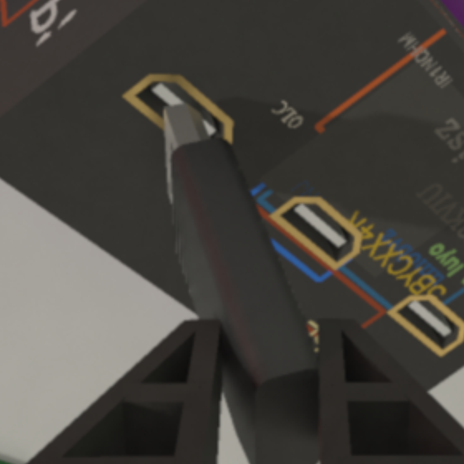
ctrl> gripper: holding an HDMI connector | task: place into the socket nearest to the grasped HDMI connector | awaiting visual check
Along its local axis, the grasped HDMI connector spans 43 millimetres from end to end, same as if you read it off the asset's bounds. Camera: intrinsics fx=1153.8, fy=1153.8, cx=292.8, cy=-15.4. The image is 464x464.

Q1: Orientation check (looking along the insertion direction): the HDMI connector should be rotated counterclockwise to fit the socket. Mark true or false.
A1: True
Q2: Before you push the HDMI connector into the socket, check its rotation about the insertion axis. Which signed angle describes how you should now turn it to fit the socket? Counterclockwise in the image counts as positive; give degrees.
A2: +37°
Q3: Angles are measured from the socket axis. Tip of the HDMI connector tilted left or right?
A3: Left
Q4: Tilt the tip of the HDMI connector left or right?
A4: Right
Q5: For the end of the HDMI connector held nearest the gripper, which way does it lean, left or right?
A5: right
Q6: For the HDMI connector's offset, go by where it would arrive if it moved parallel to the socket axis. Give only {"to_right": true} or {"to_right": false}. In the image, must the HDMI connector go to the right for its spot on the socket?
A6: {"to_right": true}
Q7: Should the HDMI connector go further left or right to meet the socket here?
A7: right
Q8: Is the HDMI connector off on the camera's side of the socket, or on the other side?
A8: the other side
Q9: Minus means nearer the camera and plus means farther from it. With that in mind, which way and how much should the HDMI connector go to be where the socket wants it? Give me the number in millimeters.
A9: -2 mm
